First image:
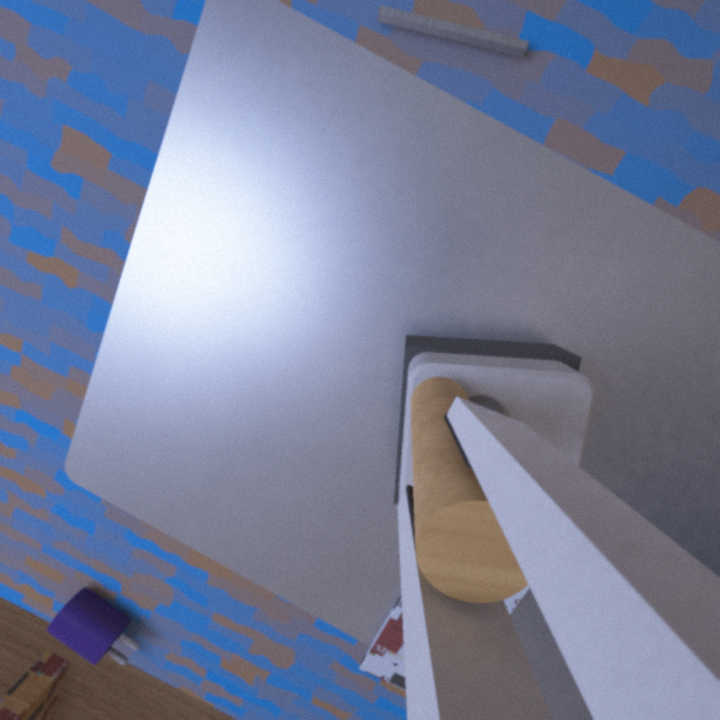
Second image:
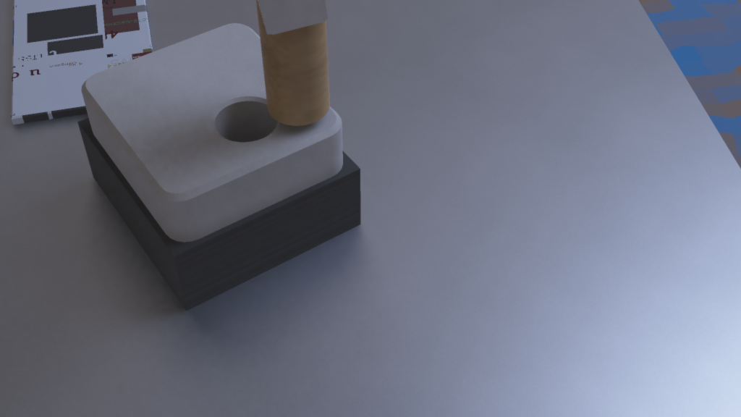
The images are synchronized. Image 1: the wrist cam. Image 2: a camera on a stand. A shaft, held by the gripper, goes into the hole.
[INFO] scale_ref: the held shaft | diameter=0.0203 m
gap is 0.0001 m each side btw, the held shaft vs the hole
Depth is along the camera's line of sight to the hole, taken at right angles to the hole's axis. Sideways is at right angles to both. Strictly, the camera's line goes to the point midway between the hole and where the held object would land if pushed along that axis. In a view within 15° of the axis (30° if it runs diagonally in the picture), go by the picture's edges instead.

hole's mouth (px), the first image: x=478, y=422
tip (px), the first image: x=438, y=403
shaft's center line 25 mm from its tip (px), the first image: x=446, y=433
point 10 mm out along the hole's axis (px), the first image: x=484, y=434
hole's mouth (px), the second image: x=246, y=118
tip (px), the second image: x=298, y=105
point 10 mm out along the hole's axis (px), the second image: x=243, y=94
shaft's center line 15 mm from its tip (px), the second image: x=295, y=68
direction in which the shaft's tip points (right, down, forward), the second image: [0.00, 0.69, 0.72]
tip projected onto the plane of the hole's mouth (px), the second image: x=299, y=113
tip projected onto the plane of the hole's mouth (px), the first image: x=437, y=400
